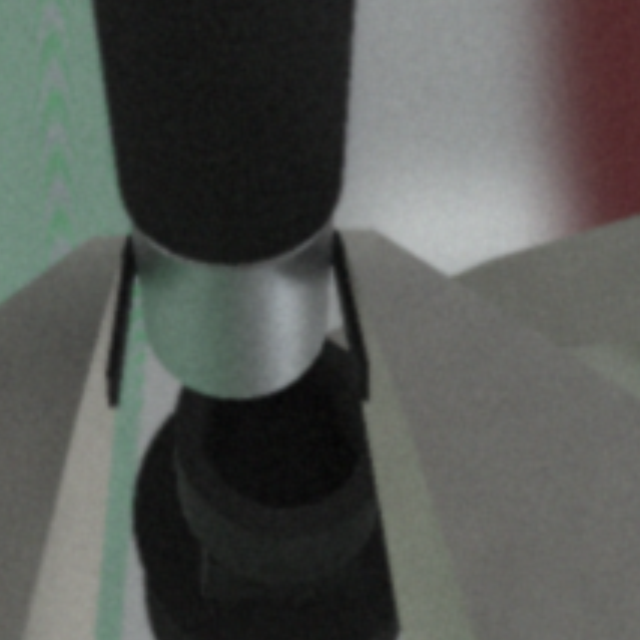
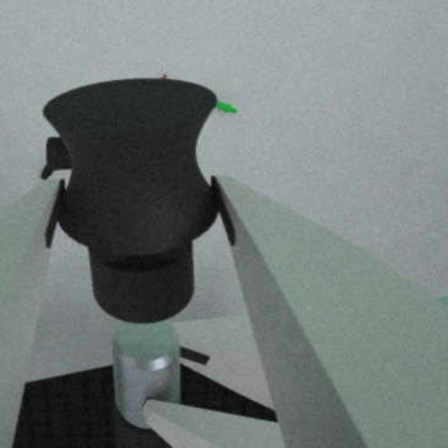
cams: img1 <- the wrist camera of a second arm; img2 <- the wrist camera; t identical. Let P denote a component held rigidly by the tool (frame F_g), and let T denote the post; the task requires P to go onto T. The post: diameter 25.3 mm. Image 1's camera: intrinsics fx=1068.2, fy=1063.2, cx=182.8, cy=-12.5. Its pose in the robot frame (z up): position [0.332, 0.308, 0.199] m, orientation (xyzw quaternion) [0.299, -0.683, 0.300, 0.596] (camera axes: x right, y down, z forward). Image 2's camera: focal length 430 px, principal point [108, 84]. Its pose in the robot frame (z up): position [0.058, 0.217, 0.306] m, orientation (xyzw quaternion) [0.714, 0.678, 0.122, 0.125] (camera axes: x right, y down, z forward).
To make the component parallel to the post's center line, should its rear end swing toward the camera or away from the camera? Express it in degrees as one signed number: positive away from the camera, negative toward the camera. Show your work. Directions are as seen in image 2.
Leading end at [143, 284]
50 mm back along its center line: [132, 147]
If it were straight, that would be at [138, 148]
The difference has a component of 1.2 px away from the camera
At about 1.41 px/mm, that's 1.2 / 1.41 = 0.9 mm
Its rear end leans asin(0.9 / 50) = 1° that way, so its leading end points toward the camera
=> -1
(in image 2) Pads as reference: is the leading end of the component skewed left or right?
Right
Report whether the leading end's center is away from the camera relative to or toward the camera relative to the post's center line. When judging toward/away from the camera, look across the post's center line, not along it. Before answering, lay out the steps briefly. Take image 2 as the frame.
Image 2: leading end at [143, 284], post at [145, 335]
Image 1: leading end at [281, 423], post at [235, 321]
Let g be the gap along the axis, d the offset away from image 2's camera, and s the offset to the right in image 2
s ≈ -0.2 mm
In image 2 it looks 15.0 mm out along the axis: 0.68 g + 0.73 d = 15.0
In image 1 it looks 6.6 mm across the axis (right is positive): -1.0 d + 0.01 s = 6.6
Solving: g = 29.1 mm, d = -6.6 mm
=> Toward
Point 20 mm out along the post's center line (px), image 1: [238, 395]
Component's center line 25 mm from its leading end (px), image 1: [277, 491]
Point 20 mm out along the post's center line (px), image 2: [143, 291]
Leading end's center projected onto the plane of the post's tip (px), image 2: [145, 351]
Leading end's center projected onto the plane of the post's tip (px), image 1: [282, 318]
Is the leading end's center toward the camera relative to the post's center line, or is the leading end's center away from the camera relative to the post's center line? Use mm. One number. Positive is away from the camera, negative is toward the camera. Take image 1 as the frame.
0.5
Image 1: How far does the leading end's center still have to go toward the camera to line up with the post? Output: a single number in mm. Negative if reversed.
0.5
